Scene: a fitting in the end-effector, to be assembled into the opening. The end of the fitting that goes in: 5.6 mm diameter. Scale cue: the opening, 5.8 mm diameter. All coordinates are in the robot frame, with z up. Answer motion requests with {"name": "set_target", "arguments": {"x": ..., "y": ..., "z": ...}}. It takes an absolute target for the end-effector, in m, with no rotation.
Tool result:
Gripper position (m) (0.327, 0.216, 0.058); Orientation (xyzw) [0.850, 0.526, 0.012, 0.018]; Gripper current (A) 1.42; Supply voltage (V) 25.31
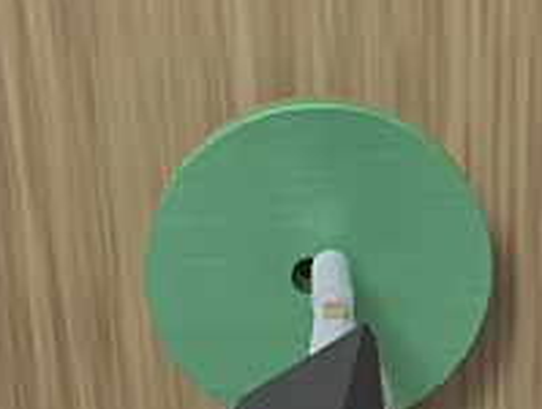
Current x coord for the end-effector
0.327 m
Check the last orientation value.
[0.850, 0.526, 0.012, 0.018]
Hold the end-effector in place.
{"name": "set_target", "arguments": {"x": 0.327, "y": 0.216, "z": 0.058}}
